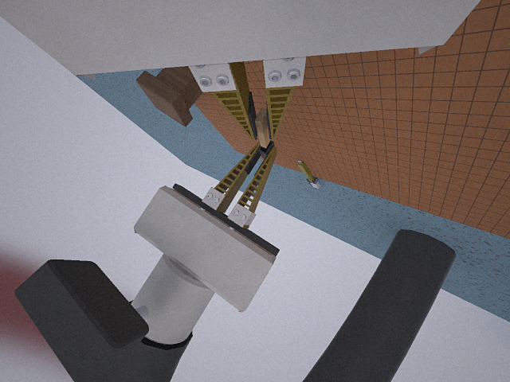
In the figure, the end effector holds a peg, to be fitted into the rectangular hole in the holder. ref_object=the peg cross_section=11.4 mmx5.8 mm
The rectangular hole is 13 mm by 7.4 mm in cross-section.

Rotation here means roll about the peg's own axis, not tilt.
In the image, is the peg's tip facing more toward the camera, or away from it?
away

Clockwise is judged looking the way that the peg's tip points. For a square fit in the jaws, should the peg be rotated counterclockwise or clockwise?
counterclockwise

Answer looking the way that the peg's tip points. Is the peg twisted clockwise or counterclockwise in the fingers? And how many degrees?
clockwise, 26°

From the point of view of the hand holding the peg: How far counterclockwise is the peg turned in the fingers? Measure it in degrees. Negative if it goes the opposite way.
-26

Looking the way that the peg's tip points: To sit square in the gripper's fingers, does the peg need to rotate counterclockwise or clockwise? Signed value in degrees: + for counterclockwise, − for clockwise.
+26
